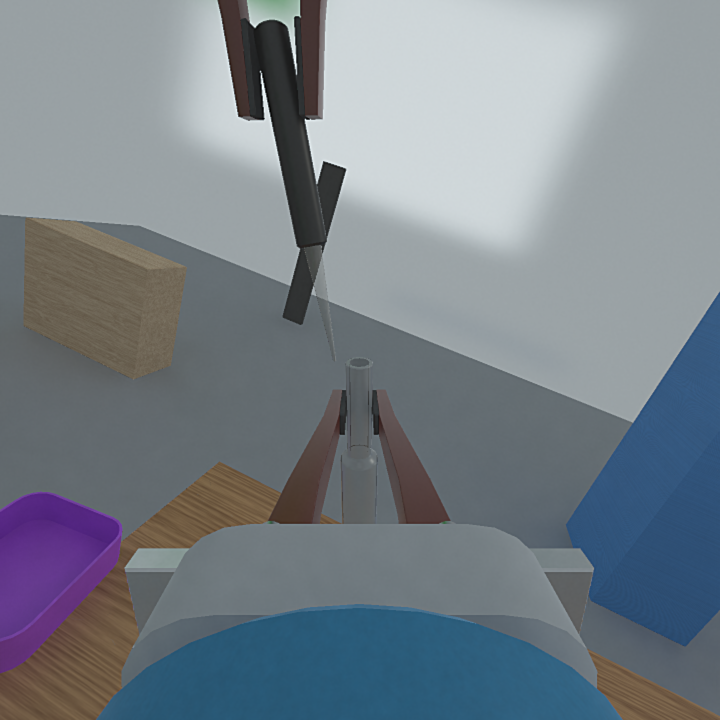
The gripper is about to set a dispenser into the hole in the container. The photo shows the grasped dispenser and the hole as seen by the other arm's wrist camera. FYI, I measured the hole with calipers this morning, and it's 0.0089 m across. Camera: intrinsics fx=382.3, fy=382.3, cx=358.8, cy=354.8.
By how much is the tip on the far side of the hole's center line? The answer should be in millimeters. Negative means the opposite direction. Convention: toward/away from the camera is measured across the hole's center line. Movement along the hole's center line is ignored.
-4.4
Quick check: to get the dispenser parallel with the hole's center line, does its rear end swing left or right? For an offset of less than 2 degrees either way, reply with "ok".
right
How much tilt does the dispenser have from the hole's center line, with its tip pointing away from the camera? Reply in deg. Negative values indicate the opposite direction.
-9
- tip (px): [334, 360]
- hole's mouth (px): [359, 362]
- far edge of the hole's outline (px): [358, 358]
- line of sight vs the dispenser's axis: 74 degrees
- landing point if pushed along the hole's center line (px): [334, 367]
